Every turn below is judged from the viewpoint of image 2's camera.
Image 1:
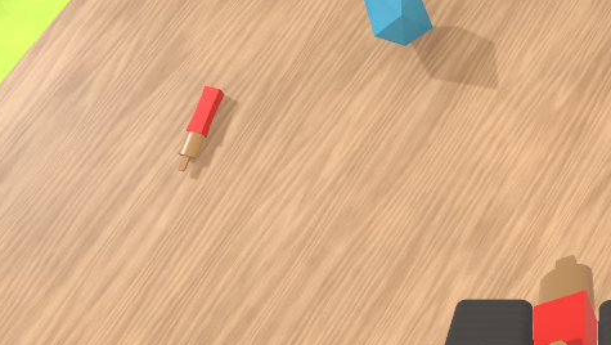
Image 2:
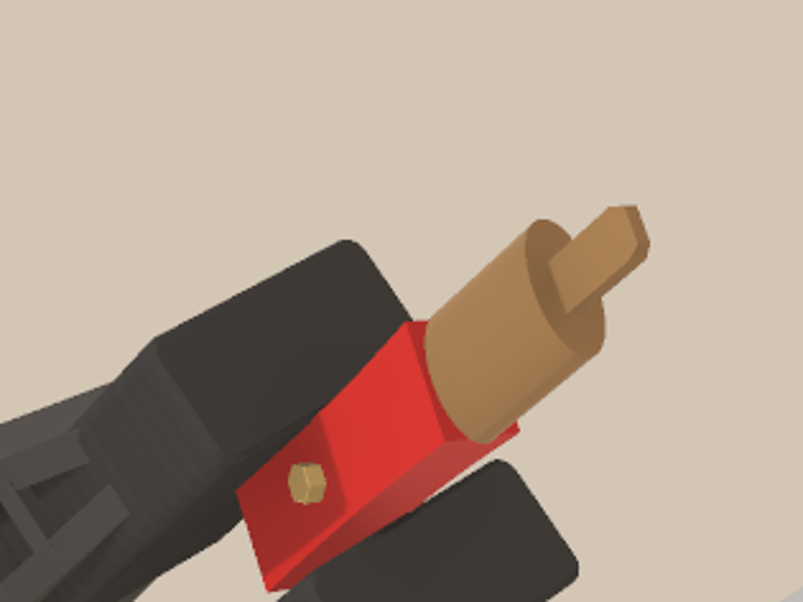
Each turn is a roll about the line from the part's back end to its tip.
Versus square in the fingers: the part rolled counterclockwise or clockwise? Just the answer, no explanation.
Clockwise
